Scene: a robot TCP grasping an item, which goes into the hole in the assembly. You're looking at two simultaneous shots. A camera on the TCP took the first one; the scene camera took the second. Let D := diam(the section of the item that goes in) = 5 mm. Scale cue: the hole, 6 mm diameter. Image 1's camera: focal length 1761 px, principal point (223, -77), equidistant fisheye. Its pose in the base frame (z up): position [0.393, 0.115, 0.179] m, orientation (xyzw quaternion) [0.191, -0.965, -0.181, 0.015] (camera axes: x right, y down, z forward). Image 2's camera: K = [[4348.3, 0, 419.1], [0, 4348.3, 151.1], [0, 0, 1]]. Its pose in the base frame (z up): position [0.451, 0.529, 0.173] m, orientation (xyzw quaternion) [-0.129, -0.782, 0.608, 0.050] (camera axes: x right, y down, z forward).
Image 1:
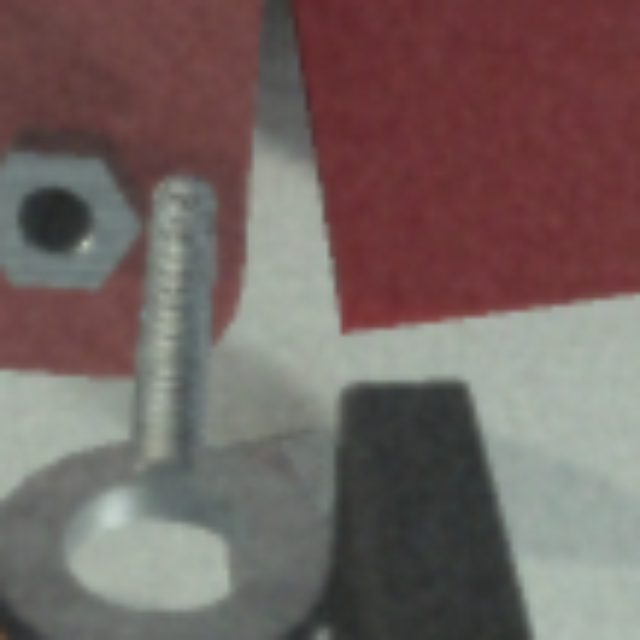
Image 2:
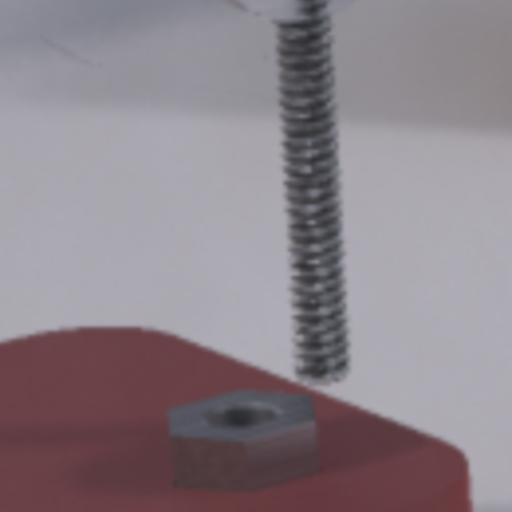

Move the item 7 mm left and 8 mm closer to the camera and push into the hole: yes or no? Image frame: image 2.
Yes. It's already straight, so go ahead.
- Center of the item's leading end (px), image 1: (184, 198)
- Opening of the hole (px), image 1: (54, 222)
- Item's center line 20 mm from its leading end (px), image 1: (174, 349)
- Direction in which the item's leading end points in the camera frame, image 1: [0.02, -0.38, 0.93]
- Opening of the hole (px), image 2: (241, 414)
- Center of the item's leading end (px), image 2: (322, 375)
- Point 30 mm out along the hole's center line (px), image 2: (208, 67)
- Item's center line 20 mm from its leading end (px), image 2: (310, 150)
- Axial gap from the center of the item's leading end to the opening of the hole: 0 mm
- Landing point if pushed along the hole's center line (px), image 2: (322, 378)
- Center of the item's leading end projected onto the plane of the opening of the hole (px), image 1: (184, 197)
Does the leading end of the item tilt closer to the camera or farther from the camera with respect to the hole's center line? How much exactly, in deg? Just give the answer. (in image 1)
1° closer
